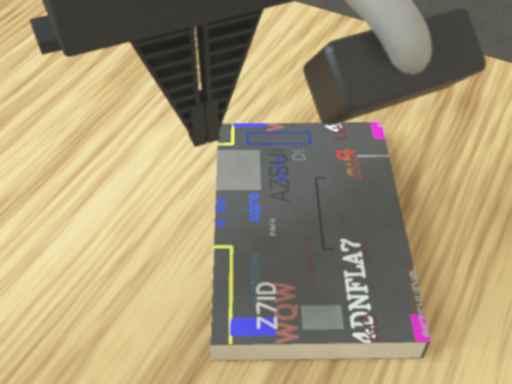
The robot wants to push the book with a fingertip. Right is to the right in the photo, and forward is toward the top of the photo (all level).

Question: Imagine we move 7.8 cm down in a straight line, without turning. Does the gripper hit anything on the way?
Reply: No
